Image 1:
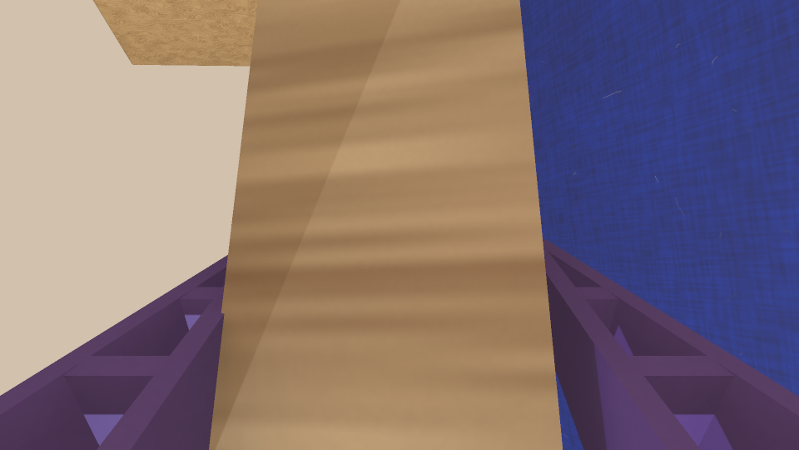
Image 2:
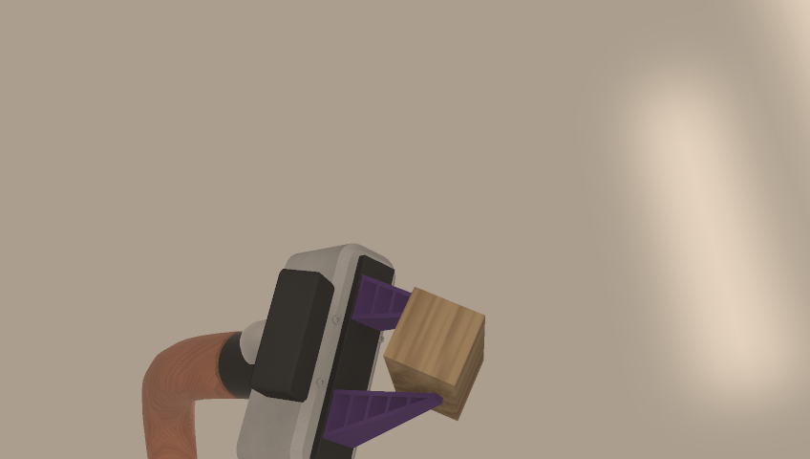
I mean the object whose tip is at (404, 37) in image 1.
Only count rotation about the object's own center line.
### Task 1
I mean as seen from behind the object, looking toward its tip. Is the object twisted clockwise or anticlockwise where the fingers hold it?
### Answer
anticlockwise
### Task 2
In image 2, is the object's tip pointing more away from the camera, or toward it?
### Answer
toward
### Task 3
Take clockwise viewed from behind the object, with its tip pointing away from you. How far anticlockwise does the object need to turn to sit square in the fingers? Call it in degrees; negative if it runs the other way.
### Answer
-12
